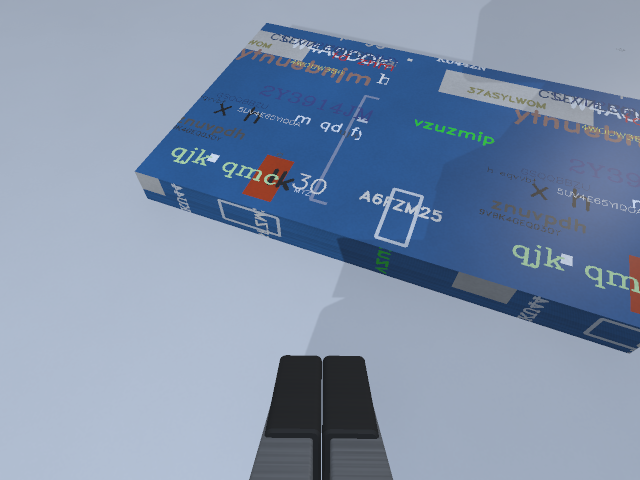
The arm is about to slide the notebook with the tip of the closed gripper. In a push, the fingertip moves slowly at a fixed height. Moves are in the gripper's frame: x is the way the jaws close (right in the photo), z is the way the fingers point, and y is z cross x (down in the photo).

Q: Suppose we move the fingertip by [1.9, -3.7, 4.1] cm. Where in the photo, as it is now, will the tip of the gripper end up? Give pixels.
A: [382, 203]

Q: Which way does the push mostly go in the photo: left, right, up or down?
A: up

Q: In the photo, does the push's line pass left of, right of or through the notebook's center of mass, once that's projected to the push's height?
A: Through it

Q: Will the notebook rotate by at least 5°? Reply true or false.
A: false
